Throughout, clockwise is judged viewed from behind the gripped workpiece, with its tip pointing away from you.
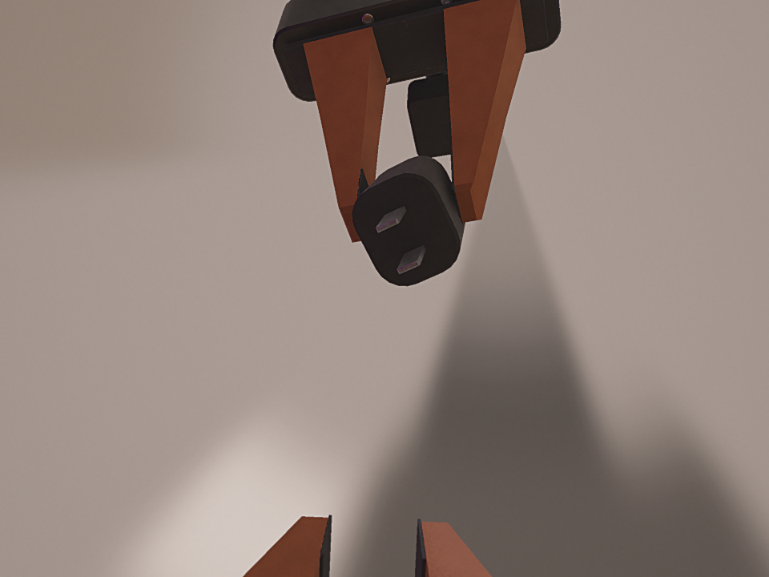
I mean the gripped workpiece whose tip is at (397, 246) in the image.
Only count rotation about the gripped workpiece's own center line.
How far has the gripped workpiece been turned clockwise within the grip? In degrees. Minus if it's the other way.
14.7
